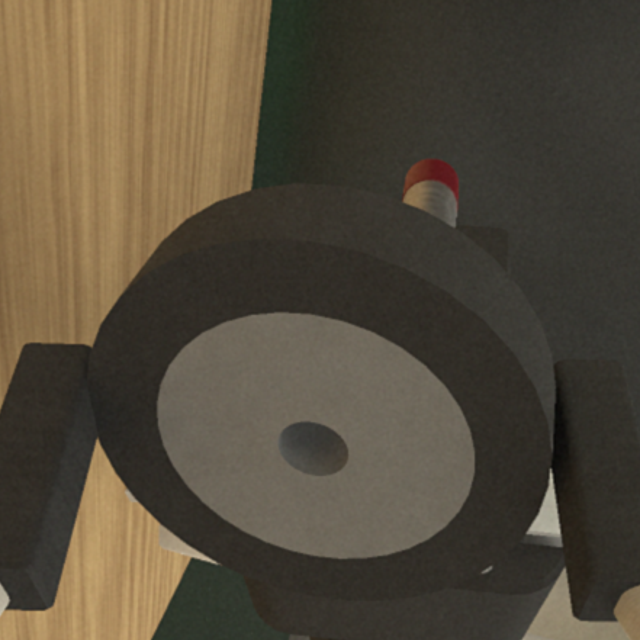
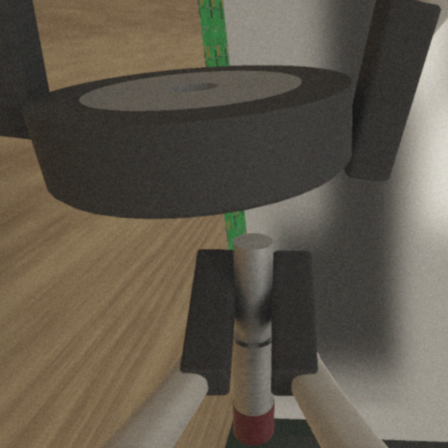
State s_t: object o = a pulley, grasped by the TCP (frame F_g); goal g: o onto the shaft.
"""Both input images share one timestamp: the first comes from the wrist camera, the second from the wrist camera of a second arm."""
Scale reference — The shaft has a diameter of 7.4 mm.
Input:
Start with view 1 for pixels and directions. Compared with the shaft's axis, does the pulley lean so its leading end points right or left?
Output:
Right

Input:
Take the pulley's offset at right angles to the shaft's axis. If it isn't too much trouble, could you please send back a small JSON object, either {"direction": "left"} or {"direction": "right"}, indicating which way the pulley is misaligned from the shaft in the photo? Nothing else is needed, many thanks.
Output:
{"direction": "left"}

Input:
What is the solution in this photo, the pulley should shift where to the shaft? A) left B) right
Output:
B

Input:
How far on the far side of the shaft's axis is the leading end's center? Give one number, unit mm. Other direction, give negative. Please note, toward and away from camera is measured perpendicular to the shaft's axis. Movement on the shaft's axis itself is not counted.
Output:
-1.3

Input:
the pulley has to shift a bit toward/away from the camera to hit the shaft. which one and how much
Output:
away, 1.3 mm

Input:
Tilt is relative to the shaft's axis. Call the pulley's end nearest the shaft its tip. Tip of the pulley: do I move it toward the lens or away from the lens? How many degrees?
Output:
Away from the lens, 2°
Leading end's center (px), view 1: (337, 381)
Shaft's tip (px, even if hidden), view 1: (415, 336)
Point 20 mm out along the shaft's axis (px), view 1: (404, 432)
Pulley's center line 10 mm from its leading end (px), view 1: (317, 436)
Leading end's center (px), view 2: (204, 161)
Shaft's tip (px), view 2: (253, 241)
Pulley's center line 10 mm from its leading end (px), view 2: (195, 101)
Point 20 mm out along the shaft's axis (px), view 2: (253, 130)
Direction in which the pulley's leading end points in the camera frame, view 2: [0.05, 0.86, 0.51]
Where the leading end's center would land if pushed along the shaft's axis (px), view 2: (208, 235)
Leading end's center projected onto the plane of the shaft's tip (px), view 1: (351, 317)

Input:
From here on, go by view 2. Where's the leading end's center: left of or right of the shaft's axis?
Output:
Left

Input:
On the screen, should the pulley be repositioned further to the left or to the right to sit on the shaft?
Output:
It should be repositioned further to the right.
